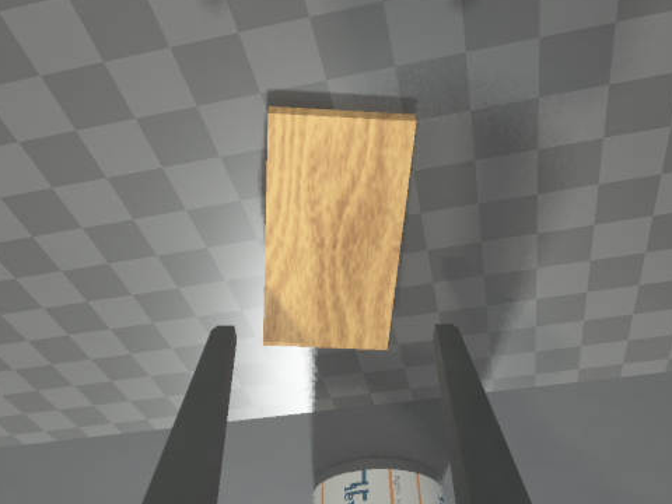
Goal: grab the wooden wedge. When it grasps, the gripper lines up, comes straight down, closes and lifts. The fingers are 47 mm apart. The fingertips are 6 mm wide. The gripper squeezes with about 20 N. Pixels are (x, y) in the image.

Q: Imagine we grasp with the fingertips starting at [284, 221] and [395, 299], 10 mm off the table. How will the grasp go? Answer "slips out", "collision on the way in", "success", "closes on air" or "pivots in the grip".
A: collision on the way in
